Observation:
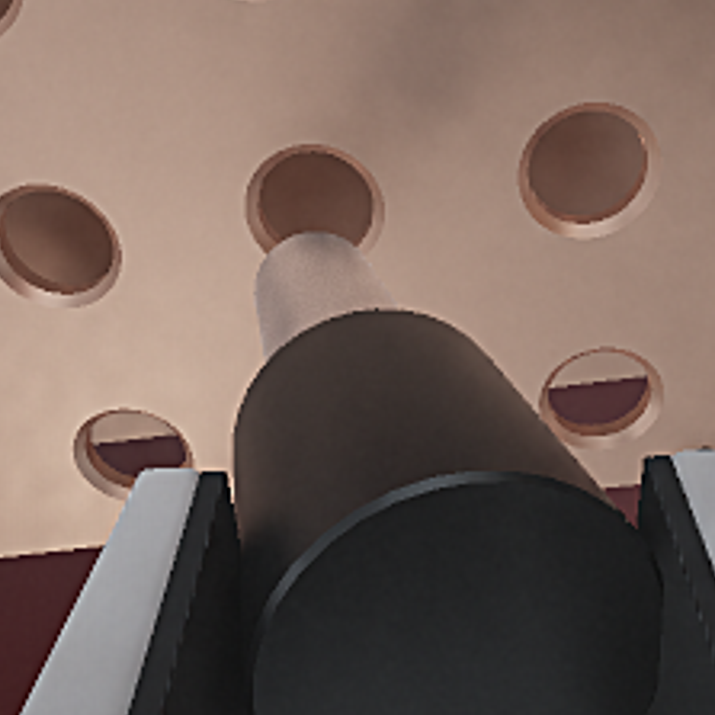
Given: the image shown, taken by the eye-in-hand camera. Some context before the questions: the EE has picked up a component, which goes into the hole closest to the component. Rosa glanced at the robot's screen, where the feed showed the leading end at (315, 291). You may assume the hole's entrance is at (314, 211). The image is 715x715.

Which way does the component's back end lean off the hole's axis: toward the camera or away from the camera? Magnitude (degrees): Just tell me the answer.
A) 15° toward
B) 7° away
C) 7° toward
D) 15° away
A
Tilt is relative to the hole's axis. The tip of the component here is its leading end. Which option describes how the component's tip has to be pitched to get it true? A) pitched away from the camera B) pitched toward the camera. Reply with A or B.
B
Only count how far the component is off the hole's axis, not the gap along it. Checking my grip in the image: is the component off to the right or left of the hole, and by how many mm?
Right, 2.8 mm
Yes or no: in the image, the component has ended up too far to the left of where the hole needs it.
No
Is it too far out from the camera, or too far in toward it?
Too far out from the camera, 2.7 mm.
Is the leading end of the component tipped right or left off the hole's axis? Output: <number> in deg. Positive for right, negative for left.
-8
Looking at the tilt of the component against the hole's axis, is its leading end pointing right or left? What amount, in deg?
Left, 8°
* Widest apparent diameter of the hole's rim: 119 px
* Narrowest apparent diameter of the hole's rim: 108 px
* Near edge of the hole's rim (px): (325, 156)
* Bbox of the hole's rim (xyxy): [256, 155, 373, 264]
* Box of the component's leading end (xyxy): [254, 232, 375, 348]
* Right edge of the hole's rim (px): (372, 224)
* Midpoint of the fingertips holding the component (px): (438, 570)
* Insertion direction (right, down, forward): [0.00, -0.52, 0.85]
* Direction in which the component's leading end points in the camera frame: [-0.20, -0.32, 0.93]
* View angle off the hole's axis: 24°
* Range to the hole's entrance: 17.1 cm
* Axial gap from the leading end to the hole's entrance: 2.46 cm
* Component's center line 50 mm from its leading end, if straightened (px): (277, 496)
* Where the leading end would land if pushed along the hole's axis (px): (327, 228)
